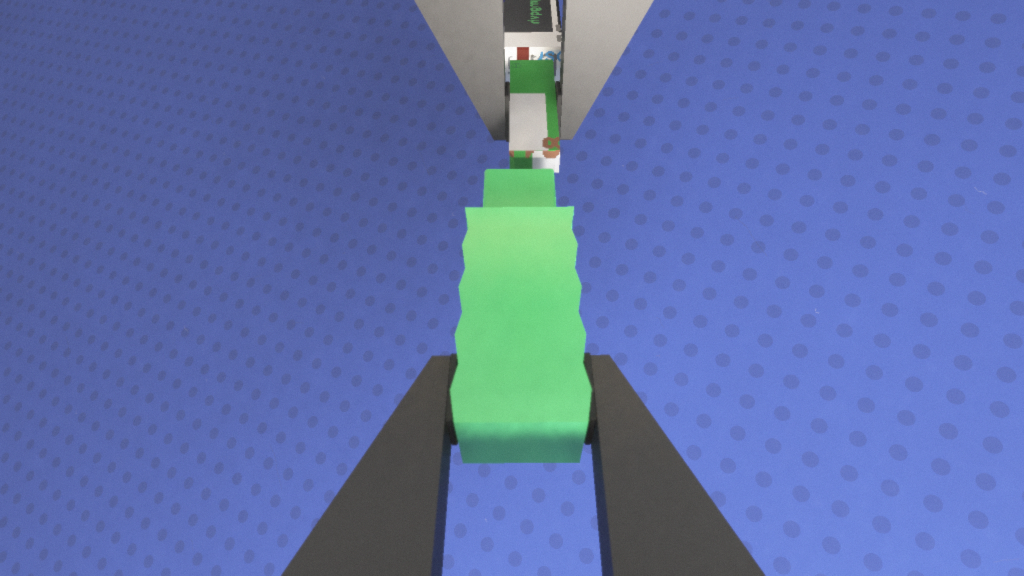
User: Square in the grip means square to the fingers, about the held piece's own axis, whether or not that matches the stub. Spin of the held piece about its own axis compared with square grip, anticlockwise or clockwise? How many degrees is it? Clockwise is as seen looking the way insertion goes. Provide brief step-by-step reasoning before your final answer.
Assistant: Across its leading end, its midline runs from [485, 186] to [553, 185]
Square in the fingers, that would run from [485, 186] to [553, 185]
So it's rolled about 0°
So: 0°

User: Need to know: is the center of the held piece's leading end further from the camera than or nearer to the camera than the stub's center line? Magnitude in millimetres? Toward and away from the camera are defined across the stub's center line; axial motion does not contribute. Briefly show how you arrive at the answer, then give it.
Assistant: Leading end at [519, 185], stub at [534, 164]
Gap along the axis ≈ 8.6 mm
Pushed straight on, it lands at [519, 164]
Its miss has a component of 0.5 px nearer to the camera
Scale that way ≈ 2.93 px/mm
Offset = 0.5 / 2.93 = 0.2 mm
So: 0.2 mm nearer

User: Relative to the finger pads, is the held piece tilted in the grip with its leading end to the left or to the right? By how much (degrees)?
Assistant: 0°

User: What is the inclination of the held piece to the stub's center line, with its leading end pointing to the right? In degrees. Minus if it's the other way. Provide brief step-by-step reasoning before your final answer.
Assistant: Leading end at [519, 185]
50 mm back along its center line: [520, 347]
If it were straight, that would be at [520, 347]
The difference has a component of 0.1 px to the right
At about 4.86 px/mm, that's 0.1 / 4.86 = 0.0 mm
Its rear end leans asin(0.0 / 50) = 0° that way
So: 0

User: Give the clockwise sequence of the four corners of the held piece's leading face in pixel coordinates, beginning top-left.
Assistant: [484, 168], [554, 167], [552, 202], [486, 202]

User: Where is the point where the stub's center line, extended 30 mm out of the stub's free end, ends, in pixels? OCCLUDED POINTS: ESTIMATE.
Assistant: [537, 246]

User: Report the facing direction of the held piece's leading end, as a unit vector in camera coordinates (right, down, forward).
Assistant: [0.00, -0.78, 0.63]

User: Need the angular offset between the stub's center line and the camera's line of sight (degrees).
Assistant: 39

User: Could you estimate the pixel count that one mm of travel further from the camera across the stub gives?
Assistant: 2.9

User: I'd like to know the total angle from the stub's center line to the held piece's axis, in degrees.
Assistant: 0

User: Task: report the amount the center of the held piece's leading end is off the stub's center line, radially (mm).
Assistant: 4.1
